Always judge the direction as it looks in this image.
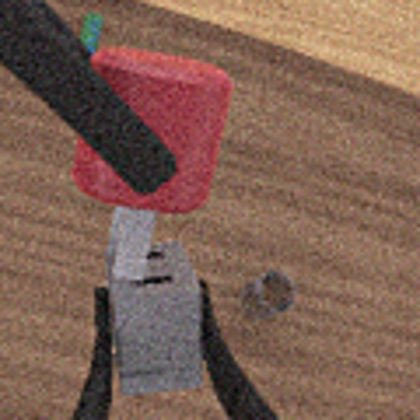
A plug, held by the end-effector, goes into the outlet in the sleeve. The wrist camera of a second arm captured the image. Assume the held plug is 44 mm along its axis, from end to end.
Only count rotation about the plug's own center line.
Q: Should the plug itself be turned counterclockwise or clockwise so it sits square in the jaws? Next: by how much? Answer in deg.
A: 0 degrees

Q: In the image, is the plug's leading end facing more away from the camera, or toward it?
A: away
